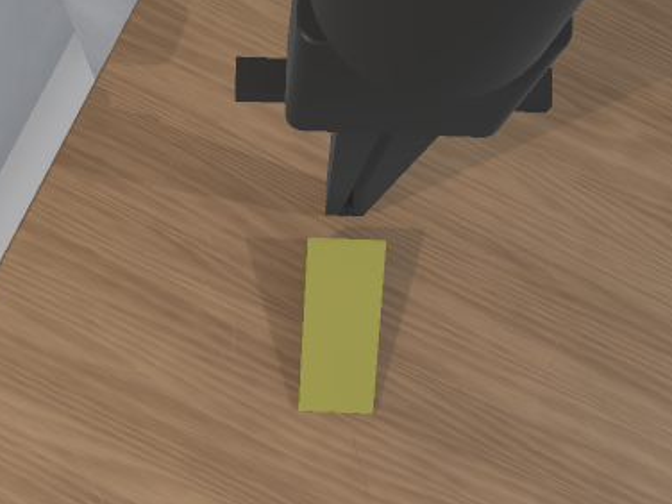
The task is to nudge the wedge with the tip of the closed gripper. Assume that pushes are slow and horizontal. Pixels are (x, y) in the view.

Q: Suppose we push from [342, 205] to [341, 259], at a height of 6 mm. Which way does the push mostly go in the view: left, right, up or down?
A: down

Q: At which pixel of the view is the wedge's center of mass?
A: [340, 307]

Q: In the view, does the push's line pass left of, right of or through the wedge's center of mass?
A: Through it

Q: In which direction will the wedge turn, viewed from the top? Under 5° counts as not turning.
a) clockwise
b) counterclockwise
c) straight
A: c
